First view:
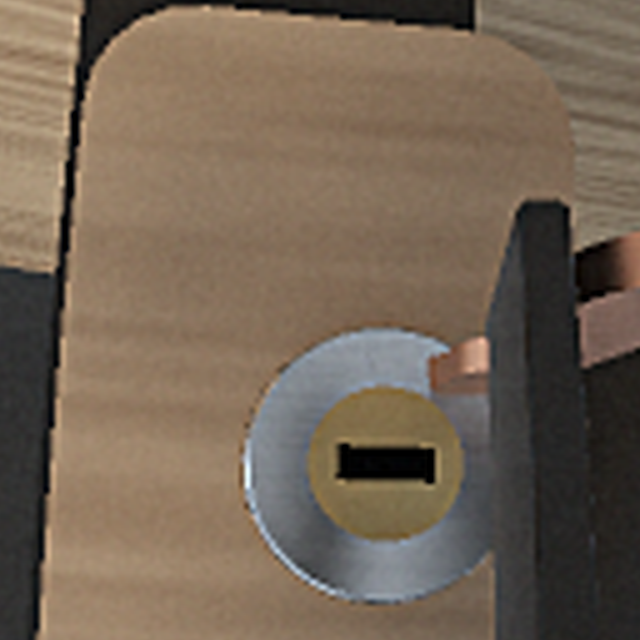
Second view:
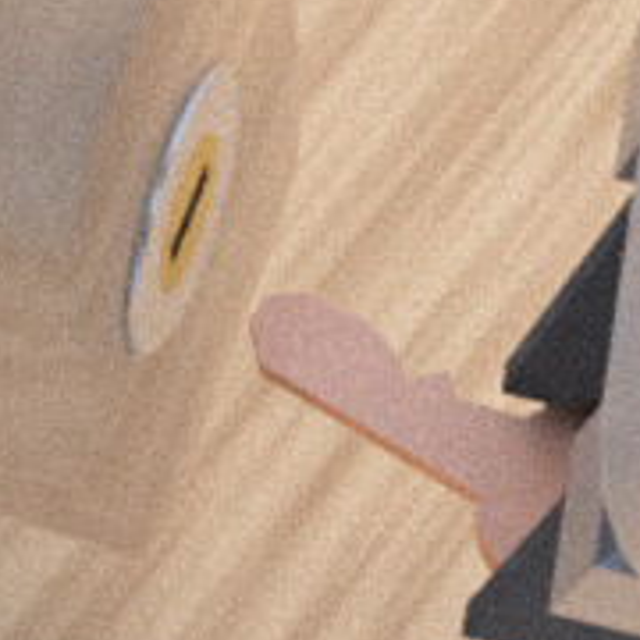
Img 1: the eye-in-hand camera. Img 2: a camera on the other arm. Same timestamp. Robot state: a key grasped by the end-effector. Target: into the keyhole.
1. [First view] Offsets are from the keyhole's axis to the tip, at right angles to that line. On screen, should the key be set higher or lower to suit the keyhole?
lower
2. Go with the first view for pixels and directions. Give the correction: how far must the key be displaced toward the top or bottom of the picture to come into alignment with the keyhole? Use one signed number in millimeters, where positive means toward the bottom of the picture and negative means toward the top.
+6.7 mm
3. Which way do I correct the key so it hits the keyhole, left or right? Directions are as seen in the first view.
left
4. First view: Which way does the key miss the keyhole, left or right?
right
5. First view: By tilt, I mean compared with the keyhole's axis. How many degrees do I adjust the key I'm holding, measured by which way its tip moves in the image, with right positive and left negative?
14°
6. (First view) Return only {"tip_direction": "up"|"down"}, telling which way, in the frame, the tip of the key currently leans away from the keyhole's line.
{"tip_direction": "down"}
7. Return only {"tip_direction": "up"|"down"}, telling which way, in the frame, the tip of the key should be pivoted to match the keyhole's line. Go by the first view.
{"tip_direction": "up"}
